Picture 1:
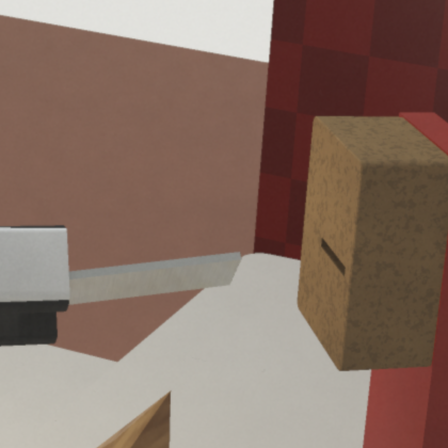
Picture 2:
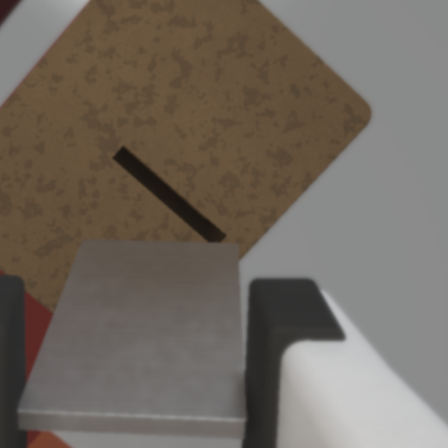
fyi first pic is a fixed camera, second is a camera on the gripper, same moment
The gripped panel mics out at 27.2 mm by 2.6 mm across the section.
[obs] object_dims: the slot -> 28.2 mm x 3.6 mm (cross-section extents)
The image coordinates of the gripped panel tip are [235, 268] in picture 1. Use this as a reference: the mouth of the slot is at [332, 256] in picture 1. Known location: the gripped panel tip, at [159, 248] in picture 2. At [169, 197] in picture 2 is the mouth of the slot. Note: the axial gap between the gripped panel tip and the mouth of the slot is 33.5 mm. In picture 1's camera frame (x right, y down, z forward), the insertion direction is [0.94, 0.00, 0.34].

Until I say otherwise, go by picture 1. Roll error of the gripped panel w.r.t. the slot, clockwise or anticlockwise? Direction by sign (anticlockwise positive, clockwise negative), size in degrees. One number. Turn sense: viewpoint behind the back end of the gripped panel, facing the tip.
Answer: 40.8
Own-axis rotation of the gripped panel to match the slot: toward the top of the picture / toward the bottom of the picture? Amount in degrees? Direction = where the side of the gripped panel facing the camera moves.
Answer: 40.8° down
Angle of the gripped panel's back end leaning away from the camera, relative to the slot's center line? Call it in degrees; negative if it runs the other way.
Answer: 2.6
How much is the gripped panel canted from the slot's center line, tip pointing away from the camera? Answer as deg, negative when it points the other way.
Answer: -2.6
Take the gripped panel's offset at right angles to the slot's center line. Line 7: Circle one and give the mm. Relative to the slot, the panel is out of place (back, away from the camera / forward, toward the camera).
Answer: Back, away from the camera, 1.8 mm
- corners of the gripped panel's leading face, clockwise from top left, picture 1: [240, 251], [241, 259], [230, 285], [229, 277]
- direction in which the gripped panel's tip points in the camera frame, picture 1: [0.95, -0.10, 0.30]
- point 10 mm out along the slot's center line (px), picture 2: [171, 207]
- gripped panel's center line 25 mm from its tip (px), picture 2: [151, 296]
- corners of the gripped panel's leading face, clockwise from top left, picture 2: [82, 238], [238, 243], [237, 257], [82, 252]
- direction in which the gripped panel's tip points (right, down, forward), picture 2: [0.09, -0.36, 0.93]
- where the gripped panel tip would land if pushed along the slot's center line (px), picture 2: [156, 209]
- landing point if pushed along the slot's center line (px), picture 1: [331, 266]
